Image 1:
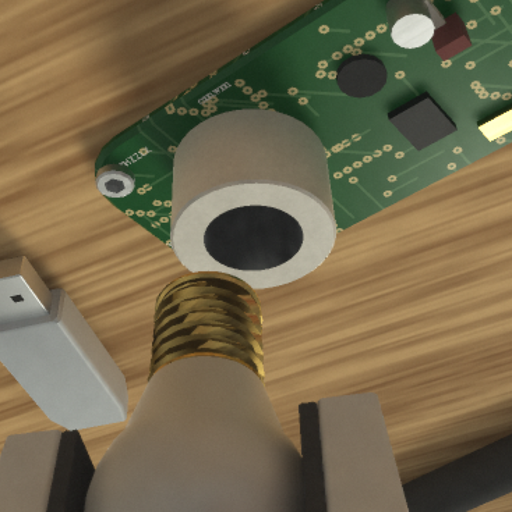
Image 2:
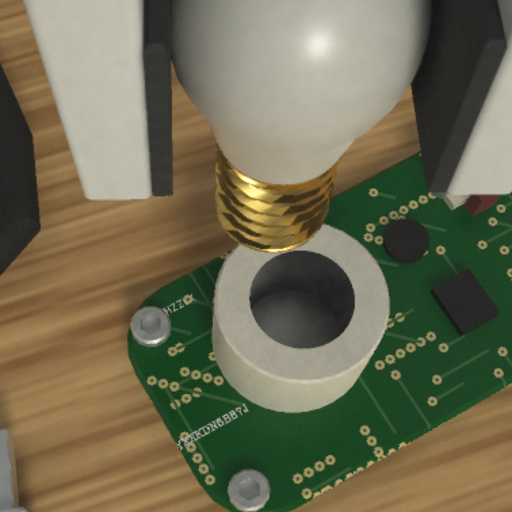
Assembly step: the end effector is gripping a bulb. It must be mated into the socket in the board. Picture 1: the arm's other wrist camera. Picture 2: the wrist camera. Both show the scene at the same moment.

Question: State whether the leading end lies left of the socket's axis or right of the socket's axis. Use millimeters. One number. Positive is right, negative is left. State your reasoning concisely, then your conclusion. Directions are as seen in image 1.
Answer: Leading end at (208, 306), socket at (253, 239)
Gap along the axis ≈ 15.2 mm
Pushed straight in, it lands at (209, 218)
Its miss has a component of 44.0 px left
Scale that way ≈ 6.98 px/mm
Offset = 44.0 / 6.98 = 6.3 mm
So: -6.3
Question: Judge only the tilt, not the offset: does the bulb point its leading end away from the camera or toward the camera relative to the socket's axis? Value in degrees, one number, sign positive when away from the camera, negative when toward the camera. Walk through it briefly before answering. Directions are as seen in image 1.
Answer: If it were straight, the bulb would be seen about 53° from end-on
It's seen about 47° from end-on
Its back end leans 53 - 47 = 6° toward the camera, so its leading end points away from the camera
So: 6
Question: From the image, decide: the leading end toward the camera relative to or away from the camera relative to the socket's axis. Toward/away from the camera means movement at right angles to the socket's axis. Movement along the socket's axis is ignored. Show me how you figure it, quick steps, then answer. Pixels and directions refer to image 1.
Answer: Image 1: leading end at (208, 306), socket at (253, 239)
Image 2: leading end at (270, 207), socket at (302, 298)
Let g be the gap along the axis, d the offset away from image 1's camera, and s the offset to the right in image 1
s ≈ -6.3 mm
In image 1 it looks 8.3 mm out along the axis: 0.76 g + 0.65 d + 0.02 s = 8.3
In image 2 it looks 9.5 mm out along the axis: 0.4 g - 0.9 d + 0.15 s = 9.5
Solving: g = 15.2 mm, d = -4.8 mm
So: Toward
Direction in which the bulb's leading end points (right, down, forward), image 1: [0.00, -0.56, 0.83]
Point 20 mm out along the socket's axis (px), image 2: (323, 231)
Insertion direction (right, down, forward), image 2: [-0.01, 0.26, 0.96]
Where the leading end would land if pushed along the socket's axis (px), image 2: (261, 260)
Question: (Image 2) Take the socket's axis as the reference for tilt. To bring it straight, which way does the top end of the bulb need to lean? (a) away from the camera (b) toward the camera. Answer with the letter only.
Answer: b
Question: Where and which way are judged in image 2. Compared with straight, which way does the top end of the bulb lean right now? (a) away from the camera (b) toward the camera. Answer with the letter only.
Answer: a
